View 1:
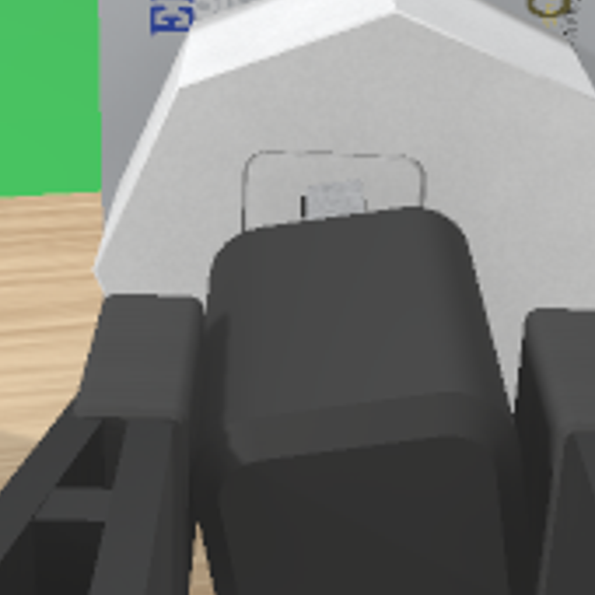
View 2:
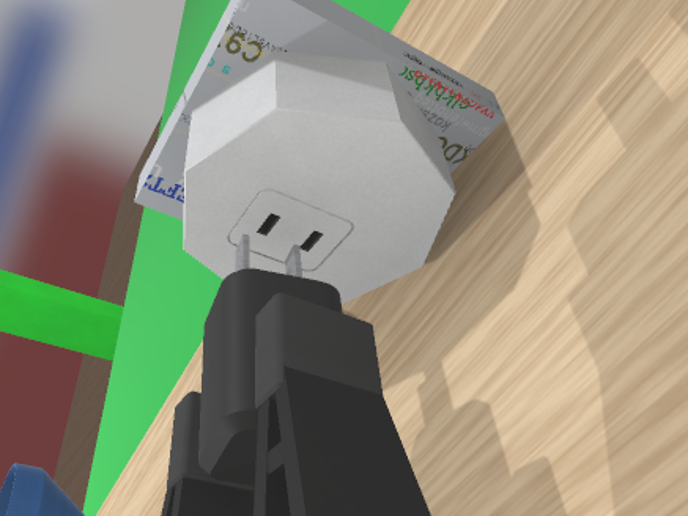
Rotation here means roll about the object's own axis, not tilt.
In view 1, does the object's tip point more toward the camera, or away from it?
Away
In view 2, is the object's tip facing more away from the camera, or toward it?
Away
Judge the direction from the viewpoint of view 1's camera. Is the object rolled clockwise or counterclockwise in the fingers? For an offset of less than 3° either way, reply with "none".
Counterclockwise
